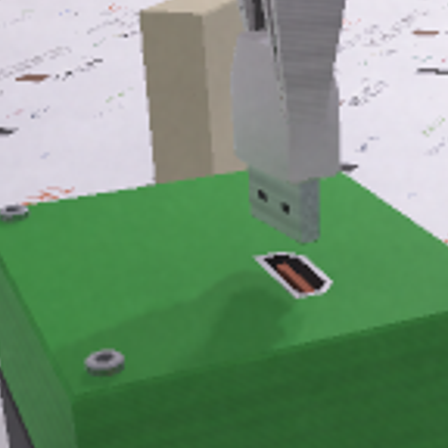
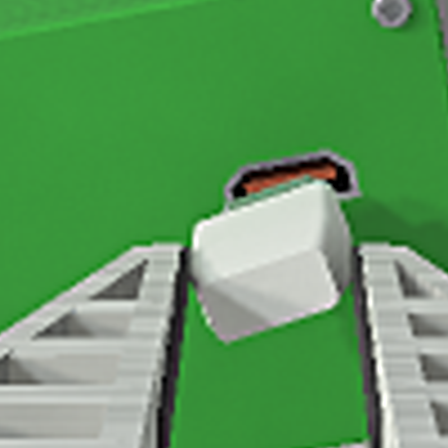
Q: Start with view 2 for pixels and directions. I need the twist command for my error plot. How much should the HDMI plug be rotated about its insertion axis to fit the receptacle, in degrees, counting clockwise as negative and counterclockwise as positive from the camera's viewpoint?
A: -9°
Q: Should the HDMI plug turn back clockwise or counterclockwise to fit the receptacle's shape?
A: clockwise
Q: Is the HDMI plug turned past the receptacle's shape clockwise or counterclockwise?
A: counterclockwise
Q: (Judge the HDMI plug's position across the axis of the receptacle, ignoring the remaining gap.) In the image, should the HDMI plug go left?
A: No
